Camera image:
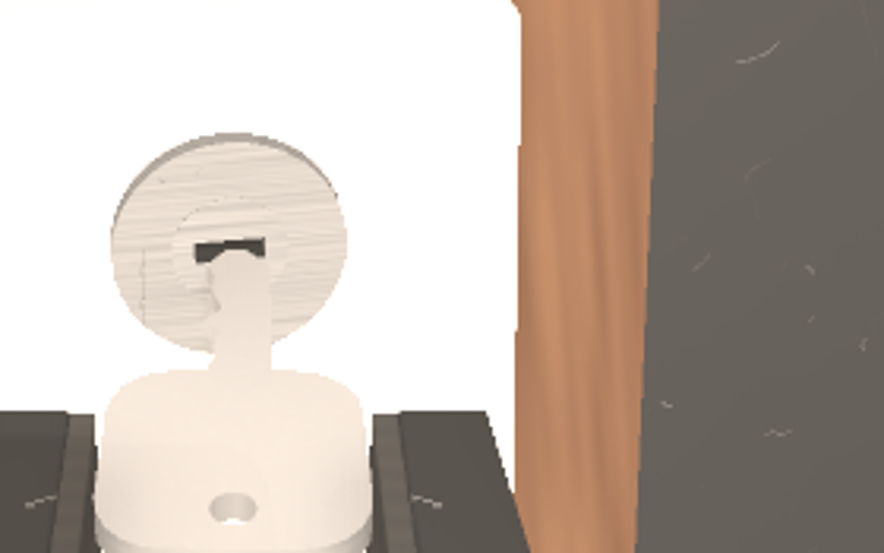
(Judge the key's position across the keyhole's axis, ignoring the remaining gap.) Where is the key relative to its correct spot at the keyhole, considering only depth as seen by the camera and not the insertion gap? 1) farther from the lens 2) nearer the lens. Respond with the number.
2

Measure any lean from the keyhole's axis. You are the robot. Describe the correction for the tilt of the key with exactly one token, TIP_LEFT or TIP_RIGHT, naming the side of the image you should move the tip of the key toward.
TIP_LEFT

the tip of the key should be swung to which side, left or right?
left

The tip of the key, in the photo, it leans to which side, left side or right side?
right
